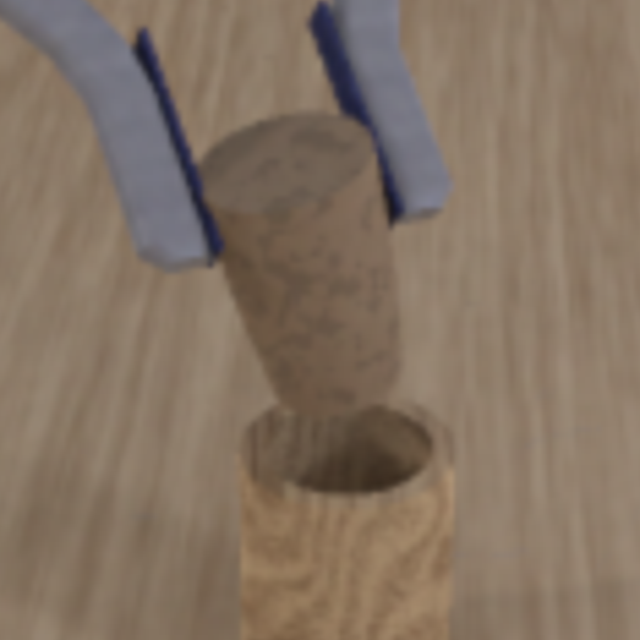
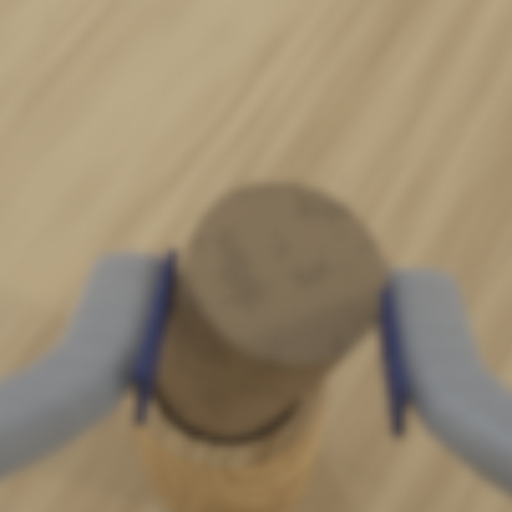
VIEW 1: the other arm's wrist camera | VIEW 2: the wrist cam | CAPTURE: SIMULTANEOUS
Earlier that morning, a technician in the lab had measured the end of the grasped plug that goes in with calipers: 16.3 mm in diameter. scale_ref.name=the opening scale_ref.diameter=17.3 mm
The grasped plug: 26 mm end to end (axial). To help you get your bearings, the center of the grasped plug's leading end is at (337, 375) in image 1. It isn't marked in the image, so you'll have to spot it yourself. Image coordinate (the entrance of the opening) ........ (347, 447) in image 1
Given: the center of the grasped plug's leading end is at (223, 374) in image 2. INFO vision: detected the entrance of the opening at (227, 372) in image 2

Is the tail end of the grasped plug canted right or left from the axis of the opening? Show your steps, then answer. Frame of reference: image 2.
Tip at (223, 374)
20 mm back along its center line: (272, 297)
If it were straight, that would be at (221, 292)
The difference has a component of 50.5 px right
At about 11.46 px/mm, that's 50.5 / 11.46 = 4.4 mm
Its tail end leans asin(4.4 / 20) = 13° that way, so its tip points left
Final answer: Right

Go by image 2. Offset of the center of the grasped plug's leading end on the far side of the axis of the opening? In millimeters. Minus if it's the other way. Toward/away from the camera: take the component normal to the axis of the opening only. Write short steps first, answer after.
Image 2: tip at (223, 374), opening at (227, 372)
Image 1: tip at (337, 375), opening at (347, 447)
Let g be the gap along the axis, d the offset away from image 2's camera, and s the offset to the right in image 2
s ≈ -0.4 mm
In image 2 it looks -0.2 mm out along the axis: 0.37 g + 0.93 d = -0.2
In image 1 it looks 7.2 mm out along the axis: 0.84 g - 0.47 d - 0.28 s = 7.2
Solving: g = 6.8 mm, d = -2.9 mm
Final answer: -2.9

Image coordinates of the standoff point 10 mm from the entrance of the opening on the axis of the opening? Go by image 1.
(348, 362)

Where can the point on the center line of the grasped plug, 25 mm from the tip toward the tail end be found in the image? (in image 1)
(286, 168)

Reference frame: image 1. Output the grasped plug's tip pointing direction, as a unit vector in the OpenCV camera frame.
[0.15, 0.81, 0.57]

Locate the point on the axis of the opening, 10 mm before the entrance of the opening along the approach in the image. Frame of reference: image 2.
(227, 336)

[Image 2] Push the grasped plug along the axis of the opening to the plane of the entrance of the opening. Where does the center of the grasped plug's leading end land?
(224, 397)

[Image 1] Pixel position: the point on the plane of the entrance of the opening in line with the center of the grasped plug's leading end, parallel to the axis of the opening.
(337, 432)
